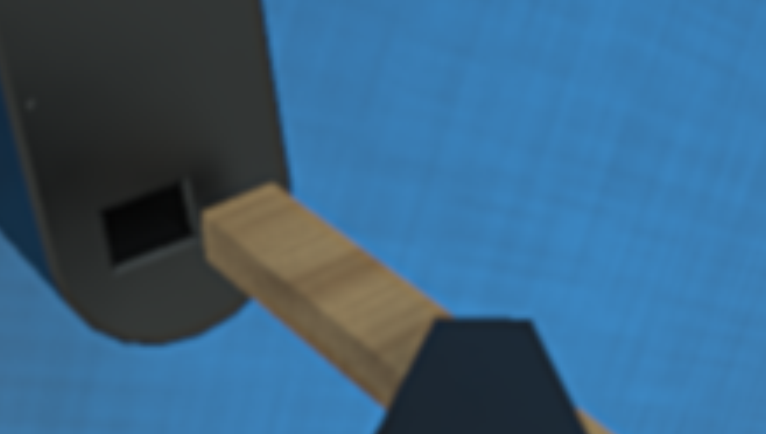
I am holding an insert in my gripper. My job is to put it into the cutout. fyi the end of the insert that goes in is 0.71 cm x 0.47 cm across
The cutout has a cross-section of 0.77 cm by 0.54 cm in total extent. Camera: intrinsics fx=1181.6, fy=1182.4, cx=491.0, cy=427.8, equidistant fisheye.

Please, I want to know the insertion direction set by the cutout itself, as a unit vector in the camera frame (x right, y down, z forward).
[-0.60, -0.41, 0.68]
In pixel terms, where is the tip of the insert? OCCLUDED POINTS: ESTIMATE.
(237, 219)
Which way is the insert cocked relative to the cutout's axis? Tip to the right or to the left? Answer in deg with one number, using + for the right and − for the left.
-7
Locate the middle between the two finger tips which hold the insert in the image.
(482, 390)
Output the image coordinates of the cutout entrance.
(150, 225)
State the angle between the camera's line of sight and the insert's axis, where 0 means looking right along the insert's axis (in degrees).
44
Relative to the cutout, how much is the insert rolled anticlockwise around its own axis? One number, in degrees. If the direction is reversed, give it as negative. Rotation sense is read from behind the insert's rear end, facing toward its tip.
0
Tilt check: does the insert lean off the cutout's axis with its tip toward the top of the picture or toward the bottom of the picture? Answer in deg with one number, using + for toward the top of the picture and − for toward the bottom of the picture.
12
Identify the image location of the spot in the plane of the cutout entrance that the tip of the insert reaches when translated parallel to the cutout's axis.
(213, 203)
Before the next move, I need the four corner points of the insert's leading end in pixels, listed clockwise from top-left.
(200, 211), (270, 181), (273, 227), (204, 257)
